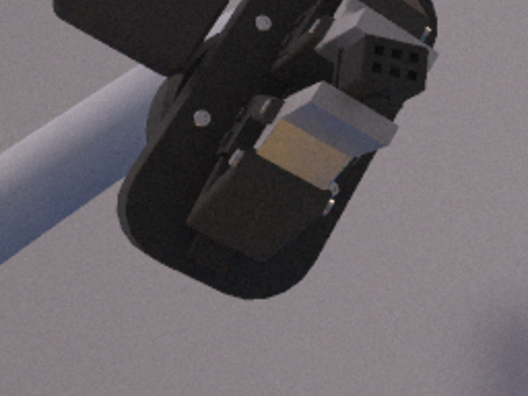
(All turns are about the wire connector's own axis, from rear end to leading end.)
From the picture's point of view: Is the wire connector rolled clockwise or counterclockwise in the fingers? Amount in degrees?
21 deg counterclockwise
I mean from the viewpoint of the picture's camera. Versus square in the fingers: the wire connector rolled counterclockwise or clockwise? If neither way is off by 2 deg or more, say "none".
Counterclockwise
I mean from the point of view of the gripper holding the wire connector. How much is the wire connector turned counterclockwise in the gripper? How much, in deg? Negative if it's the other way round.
-21
